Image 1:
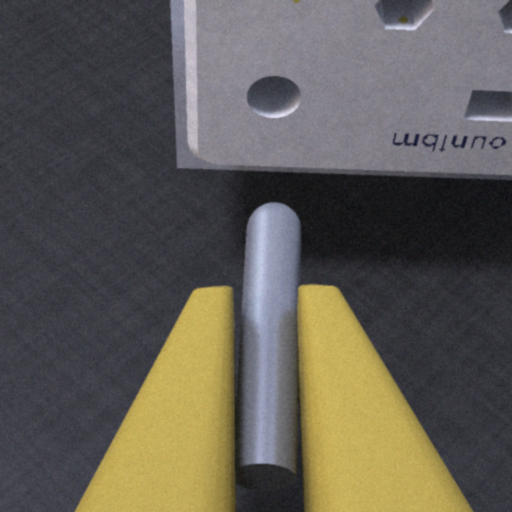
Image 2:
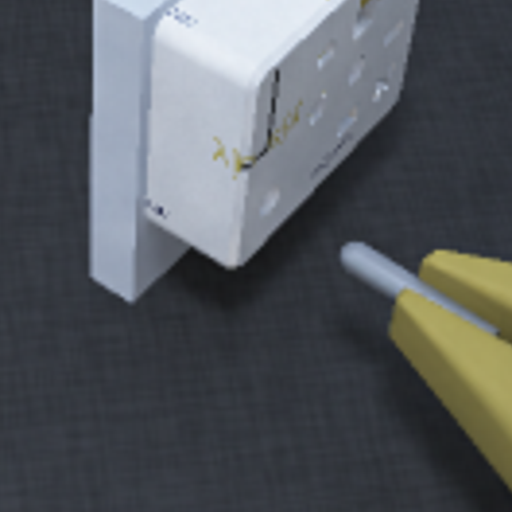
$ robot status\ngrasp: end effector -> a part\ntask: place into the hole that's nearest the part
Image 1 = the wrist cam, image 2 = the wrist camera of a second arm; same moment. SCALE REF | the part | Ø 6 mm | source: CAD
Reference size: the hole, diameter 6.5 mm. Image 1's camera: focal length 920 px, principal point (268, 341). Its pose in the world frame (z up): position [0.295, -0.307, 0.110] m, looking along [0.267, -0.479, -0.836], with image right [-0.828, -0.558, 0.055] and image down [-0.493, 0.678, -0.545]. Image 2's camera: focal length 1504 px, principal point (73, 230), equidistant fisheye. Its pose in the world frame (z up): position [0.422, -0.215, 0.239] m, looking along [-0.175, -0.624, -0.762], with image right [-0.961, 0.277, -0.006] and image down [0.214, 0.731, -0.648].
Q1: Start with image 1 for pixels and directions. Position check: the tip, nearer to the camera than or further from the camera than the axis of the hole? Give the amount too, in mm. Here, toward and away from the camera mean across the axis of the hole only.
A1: Further, 1.6 mm
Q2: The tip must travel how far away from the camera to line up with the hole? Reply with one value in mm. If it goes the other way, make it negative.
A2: -1.6
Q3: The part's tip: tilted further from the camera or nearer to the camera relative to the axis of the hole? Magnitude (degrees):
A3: 0°
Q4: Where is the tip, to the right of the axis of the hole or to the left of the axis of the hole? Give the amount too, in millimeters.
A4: 0.0 mm
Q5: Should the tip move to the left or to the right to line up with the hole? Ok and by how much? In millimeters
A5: 0.0 mm
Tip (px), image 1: (274, 209)
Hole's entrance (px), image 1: (273, 97)
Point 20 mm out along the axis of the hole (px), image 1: (275, 226)
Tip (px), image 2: (342, 249)
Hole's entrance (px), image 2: (270, 200)
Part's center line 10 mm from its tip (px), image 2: (388, 278)
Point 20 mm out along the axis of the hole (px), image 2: (361, 254)
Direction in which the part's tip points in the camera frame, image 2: [-0.74, -0.51, 0.44]
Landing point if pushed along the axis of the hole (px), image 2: (269, 206)
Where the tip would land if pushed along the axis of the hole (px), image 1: (273, 107)
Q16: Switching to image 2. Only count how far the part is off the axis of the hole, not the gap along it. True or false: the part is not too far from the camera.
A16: False
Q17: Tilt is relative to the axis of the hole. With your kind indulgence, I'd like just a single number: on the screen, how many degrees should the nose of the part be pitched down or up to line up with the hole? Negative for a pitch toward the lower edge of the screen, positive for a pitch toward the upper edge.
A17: -2°
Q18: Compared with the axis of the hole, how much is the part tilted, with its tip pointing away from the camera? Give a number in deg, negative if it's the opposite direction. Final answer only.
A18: 1
